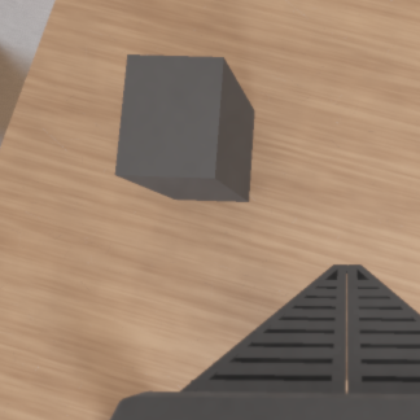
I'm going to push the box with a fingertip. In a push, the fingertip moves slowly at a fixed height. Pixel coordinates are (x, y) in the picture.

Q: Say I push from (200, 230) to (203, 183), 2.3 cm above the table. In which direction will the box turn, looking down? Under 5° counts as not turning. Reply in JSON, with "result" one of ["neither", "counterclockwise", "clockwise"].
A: {"result": "neither"}
